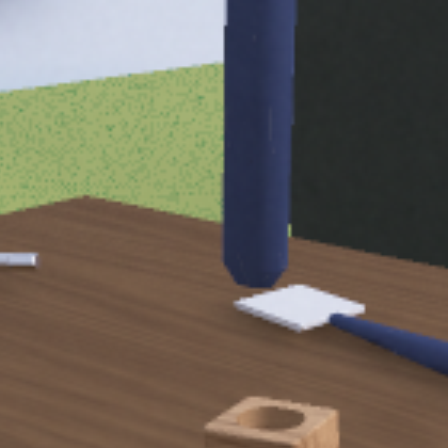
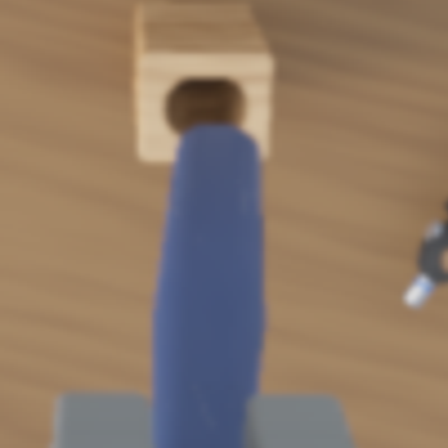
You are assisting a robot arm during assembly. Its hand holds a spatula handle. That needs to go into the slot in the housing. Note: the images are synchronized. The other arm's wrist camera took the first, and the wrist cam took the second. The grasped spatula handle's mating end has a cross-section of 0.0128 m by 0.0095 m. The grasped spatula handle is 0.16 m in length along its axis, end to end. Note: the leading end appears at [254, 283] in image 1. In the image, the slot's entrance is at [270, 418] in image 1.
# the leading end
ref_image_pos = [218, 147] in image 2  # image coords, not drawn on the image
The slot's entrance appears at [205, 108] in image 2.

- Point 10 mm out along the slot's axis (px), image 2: [209, 124]
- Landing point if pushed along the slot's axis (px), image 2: [206, 98]
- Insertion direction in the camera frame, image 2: [0.00, -0.39, 0.92]
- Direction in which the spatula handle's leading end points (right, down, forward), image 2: [0.09, -0.44, 0.90]
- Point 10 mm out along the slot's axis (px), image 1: [267, 373]
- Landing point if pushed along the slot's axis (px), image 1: [266, 421]

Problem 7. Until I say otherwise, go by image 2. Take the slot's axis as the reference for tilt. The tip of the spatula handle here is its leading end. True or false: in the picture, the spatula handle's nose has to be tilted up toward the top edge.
False

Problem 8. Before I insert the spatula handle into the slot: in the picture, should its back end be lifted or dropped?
Lifted
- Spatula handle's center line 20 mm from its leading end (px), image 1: [256, 181]

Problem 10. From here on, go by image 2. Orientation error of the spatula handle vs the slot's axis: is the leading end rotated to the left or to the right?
Right

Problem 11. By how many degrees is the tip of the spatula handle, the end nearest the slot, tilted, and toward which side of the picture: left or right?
5° to the right

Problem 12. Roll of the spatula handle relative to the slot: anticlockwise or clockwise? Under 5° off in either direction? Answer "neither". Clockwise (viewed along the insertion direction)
neither

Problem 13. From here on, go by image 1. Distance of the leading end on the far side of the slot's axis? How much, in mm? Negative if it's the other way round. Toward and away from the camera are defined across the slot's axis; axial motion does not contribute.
-1

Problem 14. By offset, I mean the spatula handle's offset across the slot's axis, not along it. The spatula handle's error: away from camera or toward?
Toward the camera.

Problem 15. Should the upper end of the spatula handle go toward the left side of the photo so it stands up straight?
Yes
